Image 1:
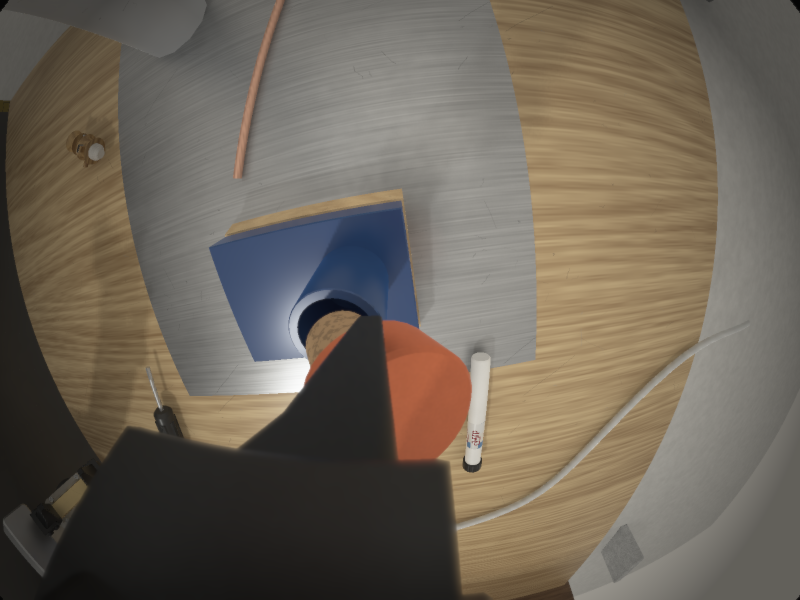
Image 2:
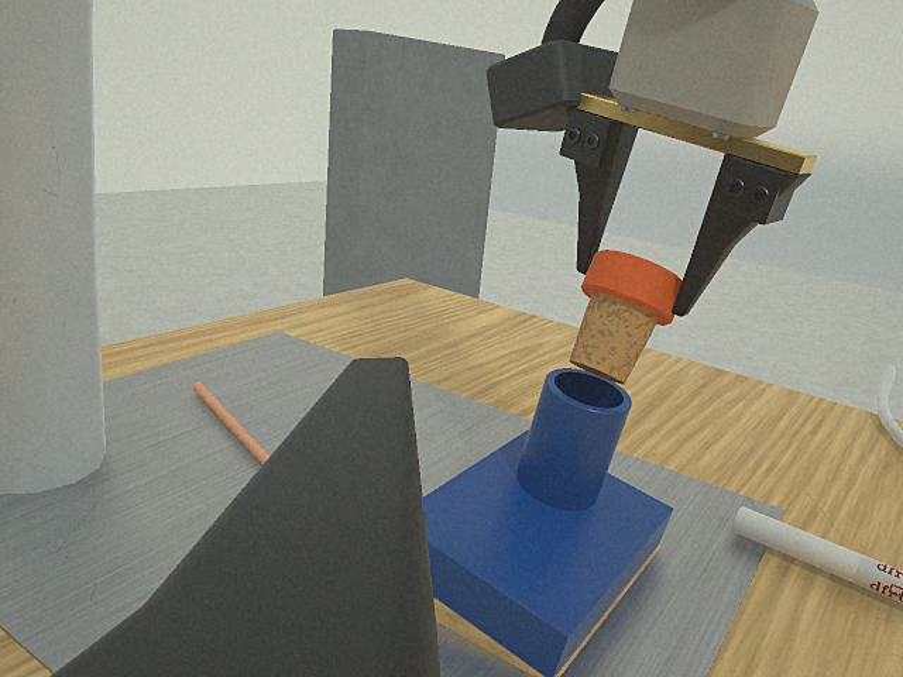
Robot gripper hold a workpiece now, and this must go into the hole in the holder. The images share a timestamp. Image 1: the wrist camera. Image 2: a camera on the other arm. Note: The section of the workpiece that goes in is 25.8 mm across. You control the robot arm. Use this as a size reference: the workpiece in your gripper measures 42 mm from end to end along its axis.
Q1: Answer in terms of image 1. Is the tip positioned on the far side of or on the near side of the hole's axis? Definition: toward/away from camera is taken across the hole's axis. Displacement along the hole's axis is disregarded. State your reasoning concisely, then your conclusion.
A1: Image 1: tip at (340, 344), hole at (335, 334)
Image 2: tip at (596, 372), hole at (588, 389)
Let g be the gap along the axis, d the offset away from image 1's camera, and s the offset to the right in image 1
s ≈ 2.3 mm
In image 1 it looks 2.7 mm out along the axis: 0.58 g + 0.81 d - 0.02 s = 2.7
In image 2 it looks 6.9 mm out along the axis: 0.91 g - 0.29 d + 0.29 s = 6.9
Solving: g = 6.5 mm, d = -1.2 mm
Answer: near side

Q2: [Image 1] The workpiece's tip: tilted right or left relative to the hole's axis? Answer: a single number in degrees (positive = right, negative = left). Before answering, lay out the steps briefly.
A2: Tip at (340, 344)
30 mm back along its center line: (379, 395)
If it were straight, that would be at (322, 416)
The difference has a component of 49.4 px right
At about 4.24 px/mm, that's 49.4 / 4.24 = 11.7 mm
Its tail end leans asin(11.7 / 30) = 23° that way, so its tip points left
Answer: -23

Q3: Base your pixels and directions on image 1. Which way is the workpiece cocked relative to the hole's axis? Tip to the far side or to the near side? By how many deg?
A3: 17° to the far side
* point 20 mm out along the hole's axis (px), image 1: (324, 373)
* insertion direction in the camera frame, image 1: [-0.01, -0.47, 0.88]
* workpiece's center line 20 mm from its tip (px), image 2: (617, 323)
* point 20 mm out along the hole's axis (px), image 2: (604, 341)
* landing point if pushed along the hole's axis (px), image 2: (591, 387)
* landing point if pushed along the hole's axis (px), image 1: (343, 332)

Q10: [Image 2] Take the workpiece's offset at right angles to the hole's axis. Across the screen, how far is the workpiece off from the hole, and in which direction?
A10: 0.7 mm to the right

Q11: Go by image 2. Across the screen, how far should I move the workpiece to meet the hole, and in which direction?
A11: 0.7 mm to the left
